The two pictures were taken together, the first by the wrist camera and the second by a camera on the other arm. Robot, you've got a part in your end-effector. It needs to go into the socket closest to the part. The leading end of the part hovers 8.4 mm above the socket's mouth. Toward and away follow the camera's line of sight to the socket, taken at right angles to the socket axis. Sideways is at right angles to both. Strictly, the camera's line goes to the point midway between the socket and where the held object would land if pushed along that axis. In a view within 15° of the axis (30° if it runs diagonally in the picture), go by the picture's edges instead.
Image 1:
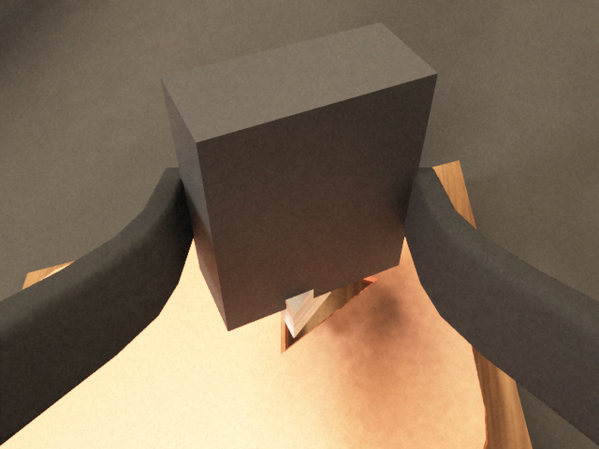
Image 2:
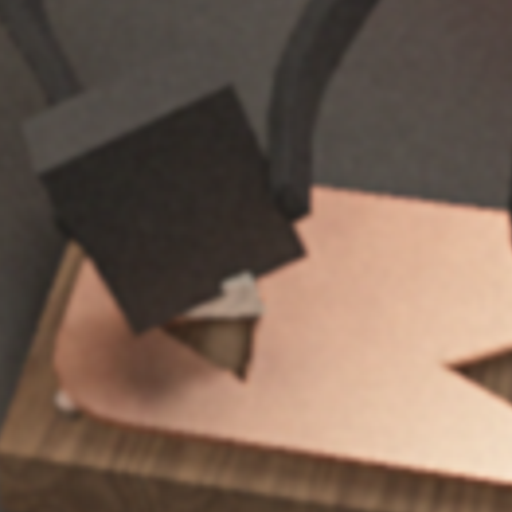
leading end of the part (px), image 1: (299, 286)
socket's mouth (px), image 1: (312, 293)
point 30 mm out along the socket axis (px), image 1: (256, 218)
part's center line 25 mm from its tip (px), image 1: (299, 202)
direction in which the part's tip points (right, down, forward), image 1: [0.00, 0.67, 0.74]
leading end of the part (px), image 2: (223, 291)
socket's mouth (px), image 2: (219, 331)
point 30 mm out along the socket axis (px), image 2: (226, 220)
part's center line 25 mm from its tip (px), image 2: (178, 205)
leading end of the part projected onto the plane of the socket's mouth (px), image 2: (221, 321)
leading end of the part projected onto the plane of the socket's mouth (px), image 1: (313, 304)
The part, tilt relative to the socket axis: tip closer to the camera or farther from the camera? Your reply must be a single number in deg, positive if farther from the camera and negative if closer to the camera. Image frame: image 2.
3
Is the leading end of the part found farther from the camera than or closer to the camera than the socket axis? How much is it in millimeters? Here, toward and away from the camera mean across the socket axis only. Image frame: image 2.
2.9 mm farther
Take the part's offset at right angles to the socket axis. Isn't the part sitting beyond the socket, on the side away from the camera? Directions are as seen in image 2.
Yes
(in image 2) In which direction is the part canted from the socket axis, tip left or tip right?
right
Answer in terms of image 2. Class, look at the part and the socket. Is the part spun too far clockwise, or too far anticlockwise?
anticlockwise
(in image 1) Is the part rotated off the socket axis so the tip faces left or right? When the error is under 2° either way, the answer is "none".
left
